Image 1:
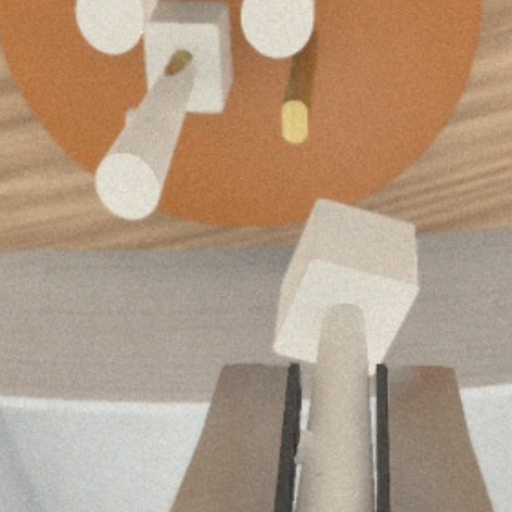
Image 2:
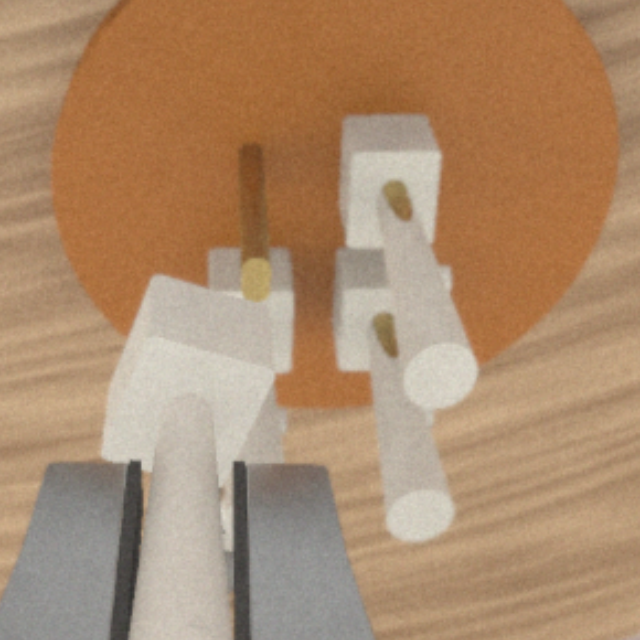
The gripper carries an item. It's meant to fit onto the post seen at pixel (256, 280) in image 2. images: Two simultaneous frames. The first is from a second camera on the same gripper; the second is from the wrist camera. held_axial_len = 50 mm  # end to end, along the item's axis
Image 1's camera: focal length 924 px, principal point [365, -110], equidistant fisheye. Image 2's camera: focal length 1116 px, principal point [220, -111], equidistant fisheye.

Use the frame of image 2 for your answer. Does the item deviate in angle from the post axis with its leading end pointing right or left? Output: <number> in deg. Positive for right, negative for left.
-1

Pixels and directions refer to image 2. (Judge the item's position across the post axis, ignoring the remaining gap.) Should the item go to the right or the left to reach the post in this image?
The right

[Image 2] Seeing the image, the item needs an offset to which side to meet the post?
The right

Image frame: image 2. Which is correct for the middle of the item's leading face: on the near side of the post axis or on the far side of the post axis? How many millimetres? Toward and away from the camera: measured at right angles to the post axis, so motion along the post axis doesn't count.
Near side, 7.4 mm

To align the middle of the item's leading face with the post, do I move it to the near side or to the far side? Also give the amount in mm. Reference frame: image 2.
Far side, 7.4 mm

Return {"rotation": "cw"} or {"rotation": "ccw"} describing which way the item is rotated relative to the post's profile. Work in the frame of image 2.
{"rotation": "cw"}

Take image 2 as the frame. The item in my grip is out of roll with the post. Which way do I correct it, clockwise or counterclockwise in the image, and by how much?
Counterclockwise, by 19°.

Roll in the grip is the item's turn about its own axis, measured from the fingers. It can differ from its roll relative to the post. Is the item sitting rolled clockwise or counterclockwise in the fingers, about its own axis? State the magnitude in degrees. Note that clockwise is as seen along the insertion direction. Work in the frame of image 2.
Clockwise, 19°

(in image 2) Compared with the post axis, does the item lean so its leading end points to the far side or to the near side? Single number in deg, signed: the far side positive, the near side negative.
5

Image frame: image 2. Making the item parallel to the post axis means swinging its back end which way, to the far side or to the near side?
Far side
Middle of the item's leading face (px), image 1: [346, 257]
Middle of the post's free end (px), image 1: [294, 121]
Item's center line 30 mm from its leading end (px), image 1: [338, 445]
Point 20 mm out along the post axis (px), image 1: [283, 193]
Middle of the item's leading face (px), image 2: [188, 349]
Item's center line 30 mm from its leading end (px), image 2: [182, 550]
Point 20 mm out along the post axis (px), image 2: [261, 383]
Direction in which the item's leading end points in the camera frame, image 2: [-0.01, -0.18, 0.98]
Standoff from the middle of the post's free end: 23.0 mm
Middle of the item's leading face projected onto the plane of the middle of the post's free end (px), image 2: [192, 230]
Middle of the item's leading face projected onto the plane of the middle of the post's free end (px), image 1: [349, 167]

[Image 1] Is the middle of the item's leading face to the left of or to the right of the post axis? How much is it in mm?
Right, 8.4 mm

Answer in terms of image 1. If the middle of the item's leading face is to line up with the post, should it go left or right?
Left
